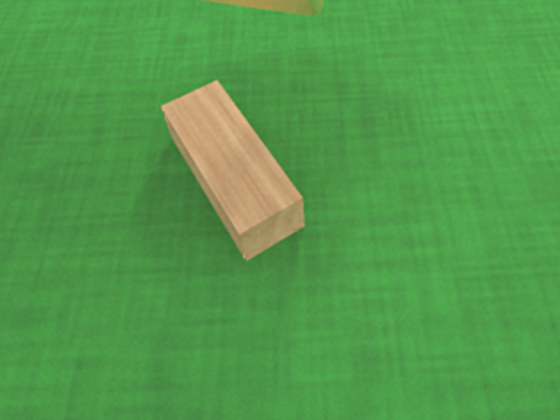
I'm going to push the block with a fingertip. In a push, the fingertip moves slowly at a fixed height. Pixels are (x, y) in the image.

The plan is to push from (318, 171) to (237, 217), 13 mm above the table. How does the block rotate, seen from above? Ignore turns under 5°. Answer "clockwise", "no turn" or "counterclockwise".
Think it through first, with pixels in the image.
In the image, it goes mostly left.
The center of mass is at (230, 164).
The push's line passes below the center of mass.
Pushing left, below the center of mass, turns it clockwise.
Answer: clockwise
